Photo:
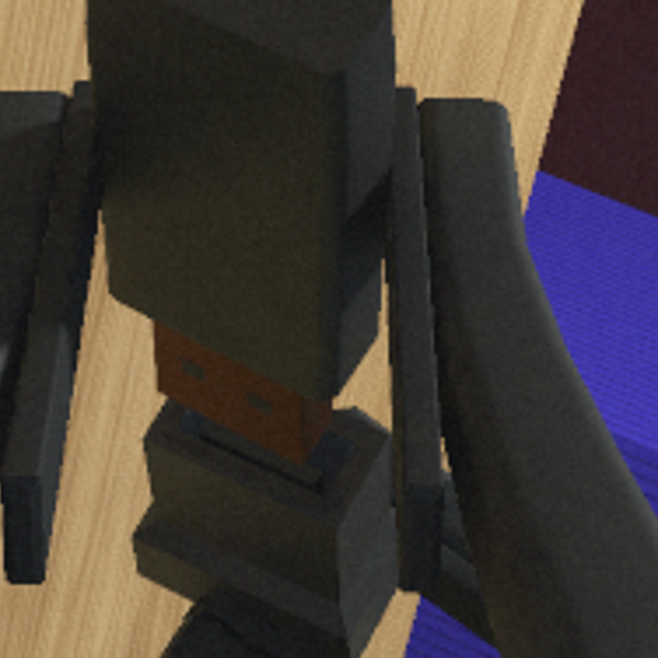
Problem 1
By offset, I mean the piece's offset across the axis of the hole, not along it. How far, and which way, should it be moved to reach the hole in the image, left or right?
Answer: 1.4 mm right
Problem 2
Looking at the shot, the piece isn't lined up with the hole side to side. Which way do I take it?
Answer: Right
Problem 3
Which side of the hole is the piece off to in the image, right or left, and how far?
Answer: Left, 1.4 mm
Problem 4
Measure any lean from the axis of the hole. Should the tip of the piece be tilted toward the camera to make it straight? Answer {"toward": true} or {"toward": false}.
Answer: {"toward": false}
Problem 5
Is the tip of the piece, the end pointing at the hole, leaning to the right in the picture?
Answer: No
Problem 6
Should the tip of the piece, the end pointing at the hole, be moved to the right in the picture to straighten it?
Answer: Yes
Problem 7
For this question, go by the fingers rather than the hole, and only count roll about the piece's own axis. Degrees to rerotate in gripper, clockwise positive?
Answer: -29°
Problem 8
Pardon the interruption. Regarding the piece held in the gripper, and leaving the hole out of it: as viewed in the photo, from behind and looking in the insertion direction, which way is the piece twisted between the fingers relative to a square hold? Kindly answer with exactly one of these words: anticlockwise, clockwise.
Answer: clockwise
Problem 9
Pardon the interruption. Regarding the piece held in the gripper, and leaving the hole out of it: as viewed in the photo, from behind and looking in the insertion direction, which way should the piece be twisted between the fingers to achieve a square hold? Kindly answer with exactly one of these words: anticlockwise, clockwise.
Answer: anticlockwise
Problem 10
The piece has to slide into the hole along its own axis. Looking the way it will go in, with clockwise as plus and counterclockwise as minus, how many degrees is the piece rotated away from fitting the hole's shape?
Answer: +3°
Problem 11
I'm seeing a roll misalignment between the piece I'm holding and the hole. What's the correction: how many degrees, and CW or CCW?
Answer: 3° CCW
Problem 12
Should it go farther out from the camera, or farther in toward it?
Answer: Farther out from the camera, 1.4 mm.
